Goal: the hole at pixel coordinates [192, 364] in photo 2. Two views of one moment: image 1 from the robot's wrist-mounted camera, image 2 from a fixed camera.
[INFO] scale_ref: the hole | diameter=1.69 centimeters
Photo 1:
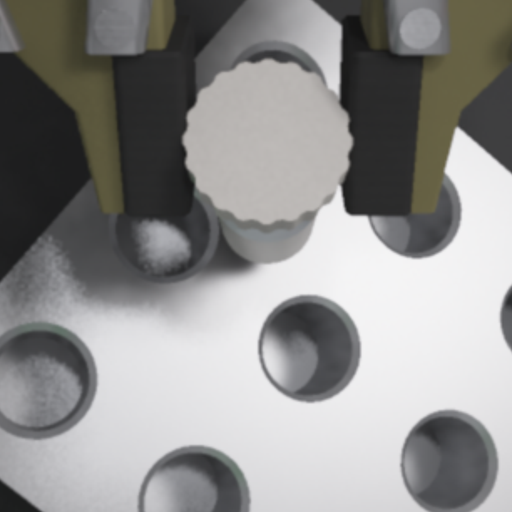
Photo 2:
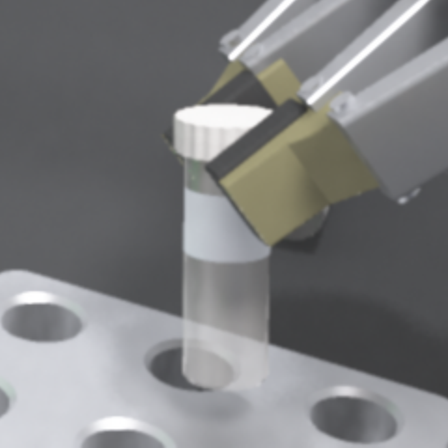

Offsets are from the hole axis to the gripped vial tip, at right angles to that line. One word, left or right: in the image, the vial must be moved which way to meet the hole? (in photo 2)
left
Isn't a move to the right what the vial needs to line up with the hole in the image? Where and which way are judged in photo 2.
No
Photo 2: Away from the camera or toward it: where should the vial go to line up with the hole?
Away from it
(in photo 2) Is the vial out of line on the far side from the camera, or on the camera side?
On the camera side, 15.5 mm.
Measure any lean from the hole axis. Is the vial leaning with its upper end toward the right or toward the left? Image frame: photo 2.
Its upper end is leaning toward the left.
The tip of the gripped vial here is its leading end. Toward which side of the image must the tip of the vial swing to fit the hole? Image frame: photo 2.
Left
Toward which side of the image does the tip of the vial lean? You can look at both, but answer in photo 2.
Right
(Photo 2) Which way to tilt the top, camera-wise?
Toward the camera.
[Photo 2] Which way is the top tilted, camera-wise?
Away from the camera.
